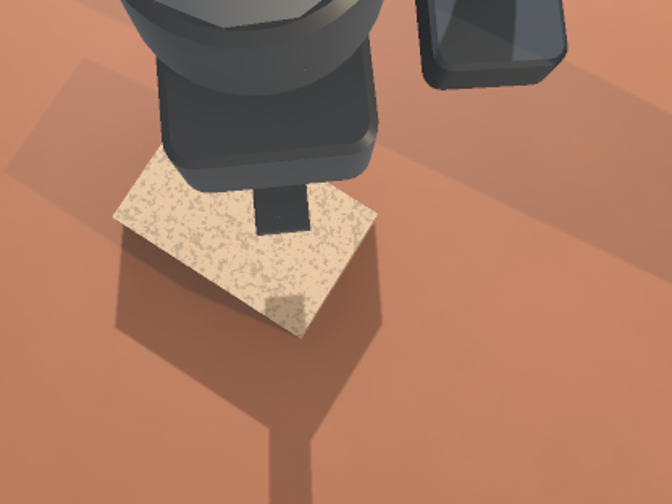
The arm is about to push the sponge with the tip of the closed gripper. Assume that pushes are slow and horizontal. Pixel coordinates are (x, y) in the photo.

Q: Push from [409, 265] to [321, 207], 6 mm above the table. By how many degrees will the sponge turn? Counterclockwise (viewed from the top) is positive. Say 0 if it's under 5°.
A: 17
